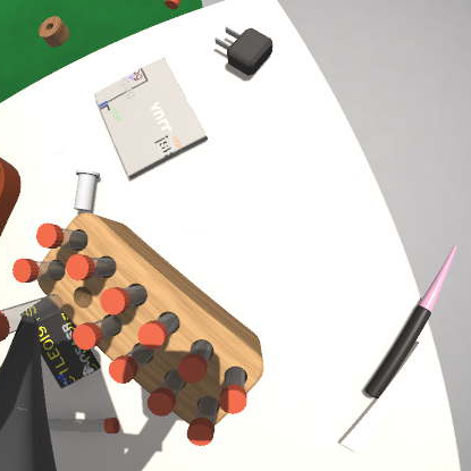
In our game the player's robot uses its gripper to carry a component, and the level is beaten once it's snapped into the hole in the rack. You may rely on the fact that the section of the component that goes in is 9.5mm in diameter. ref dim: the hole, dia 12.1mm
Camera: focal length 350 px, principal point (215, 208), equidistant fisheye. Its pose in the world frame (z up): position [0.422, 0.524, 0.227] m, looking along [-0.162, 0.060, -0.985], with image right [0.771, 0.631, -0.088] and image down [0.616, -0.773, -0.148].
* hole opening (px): (82, 297)
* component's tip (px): (55, 303)
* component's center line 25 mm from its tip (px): (32, 311)
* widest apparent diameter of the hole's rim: 22 px
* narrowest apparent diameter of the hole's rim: 19 px
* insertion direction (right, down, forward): [0.09, 0.15, 0.99]
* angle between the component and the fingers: 40°
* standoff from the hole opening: 23 mm
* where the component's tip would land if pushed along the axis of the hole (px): (76, 299)
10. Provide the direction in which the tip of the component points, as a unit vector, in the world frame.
[-0.12, -0.03, -0.99]
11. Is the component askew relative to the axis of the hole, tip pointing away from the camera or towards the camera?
away
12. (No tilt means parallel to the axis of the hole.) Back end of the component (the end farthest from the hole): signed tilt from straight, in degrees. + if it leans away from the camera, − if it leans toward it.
-6°
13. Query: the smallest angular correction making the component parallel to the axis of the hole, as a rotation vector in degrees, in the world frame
[2, -7, 0]
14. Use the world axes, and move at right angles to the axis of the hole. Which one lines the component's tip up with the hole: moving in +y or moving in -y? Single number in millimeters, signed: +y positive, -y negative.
4
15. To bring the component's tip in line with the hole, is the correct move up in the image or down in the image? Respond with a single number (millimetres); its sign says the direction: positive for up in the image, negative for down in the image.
0
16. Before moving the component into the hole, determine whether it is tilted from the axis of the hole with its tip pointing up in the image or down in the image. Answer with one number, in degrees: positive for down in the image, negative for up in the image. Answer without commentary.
-4
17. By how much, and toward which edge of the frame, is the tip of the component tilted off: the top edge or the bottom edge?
4° toward the top edge
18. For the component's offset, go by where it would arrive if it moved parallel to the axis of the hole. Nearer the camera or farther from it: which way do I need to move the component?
Nearer the camera.
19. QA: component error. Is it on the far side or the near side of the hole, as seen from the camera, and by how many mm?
Far side, 4 mm
